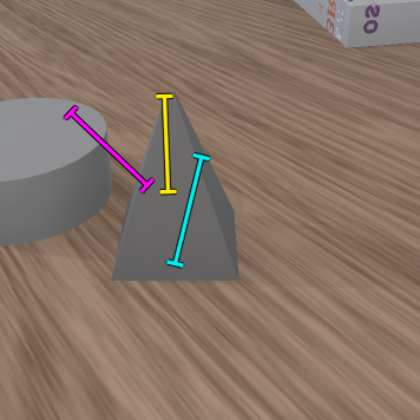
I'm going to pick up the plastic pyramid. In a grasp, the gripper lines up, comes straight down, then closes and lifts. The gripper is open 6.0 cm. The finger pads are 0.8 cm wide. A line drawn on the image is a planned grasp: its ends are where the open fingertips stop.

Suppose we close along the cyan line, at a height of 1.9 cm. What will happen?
It's held firmly, and lifts cleanly.
